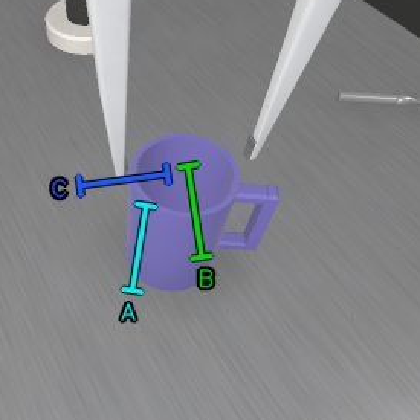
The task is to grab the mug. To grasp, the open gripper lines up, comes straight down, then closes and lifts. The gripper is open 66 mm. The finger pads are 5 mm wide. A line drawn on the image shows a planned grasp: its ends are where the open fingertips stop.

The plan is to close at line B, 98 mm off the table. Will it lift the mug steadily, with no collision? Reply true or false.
false
